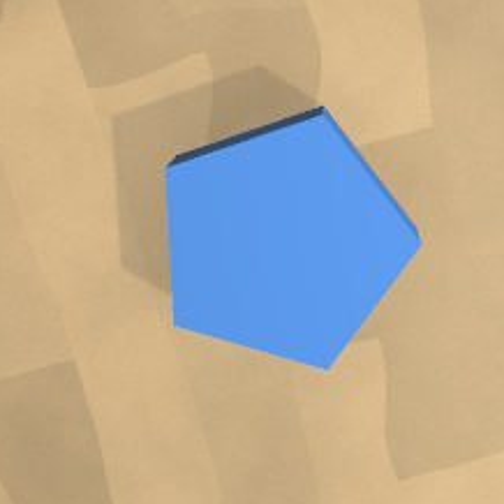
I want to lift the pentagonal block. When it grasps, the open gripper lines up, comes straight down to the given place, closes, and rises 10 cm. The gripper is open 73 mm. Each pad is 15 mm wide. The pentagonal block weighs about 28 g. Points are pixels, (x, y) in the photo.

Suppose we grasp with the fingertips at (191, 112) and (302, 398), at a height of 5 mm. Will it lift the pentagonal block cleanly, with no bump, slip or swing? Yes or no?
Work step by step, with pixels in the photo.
Way in: clear.
The fingers overlap it by 9 mm from their tips.
Width at the pads: 53 mm
Once gripped, the pads press on it about 20° from head-on.
Weight: about 28 g
Center of mass: (283, 237), 9 mm horizontally from the middle of where it's gripped
The pads can hold that.
Answer: Yes
